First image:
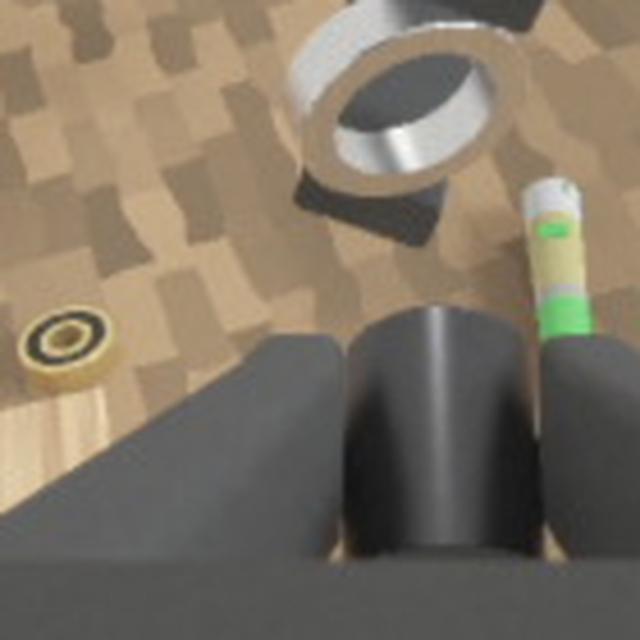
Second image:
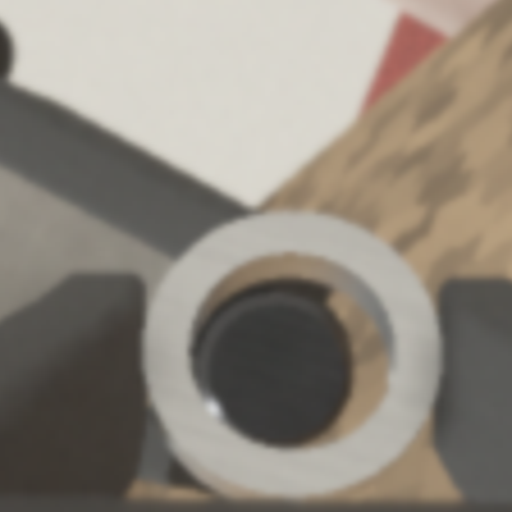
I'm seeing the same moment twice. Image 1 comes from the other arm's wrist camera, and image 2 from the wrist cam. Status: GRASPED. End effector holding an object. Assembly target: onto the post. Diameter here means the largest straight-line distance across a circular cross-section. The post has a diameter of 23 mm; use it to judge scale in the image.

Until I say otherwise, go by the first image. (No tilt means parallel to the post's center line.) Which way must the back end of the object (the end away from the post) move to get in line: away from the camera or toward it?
Away from the camera
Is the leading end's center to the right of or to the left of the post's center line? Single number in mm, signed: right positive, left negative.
-2
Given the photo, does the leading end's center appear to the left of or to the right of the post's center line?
Left
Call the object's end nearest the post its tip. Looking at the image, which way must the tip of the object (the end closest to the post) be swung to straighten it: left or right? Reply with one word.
left
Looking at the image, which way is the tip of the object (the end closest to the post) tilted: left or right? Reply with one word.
right
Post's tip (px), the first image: (437, 356)
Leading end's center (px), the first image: (416, 116)
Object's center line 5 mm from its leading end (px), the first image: (404, 89)
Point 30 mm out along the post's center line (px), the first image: (431, 180)
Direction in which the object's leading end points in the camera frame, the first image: [0.31, 0.82, -0.48]
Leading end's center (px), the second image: (289, 370)
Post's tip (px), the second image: (276, 372)
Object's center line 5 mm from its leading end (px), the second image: (291, 357)
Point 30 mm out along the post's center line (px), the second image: (284, 381)
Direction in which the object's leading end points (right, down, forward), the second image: [-0.01, 0.31, 0.95]
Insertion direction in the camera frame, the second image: [-0.01, -0.02, 1.00]
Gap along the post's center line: 42 mm
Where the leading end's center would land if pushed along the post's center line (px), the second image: (277, 360)
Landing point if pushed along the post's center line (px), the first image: (422, 354)
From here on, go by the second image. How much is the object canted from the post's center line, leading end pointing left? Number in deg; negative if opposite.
0
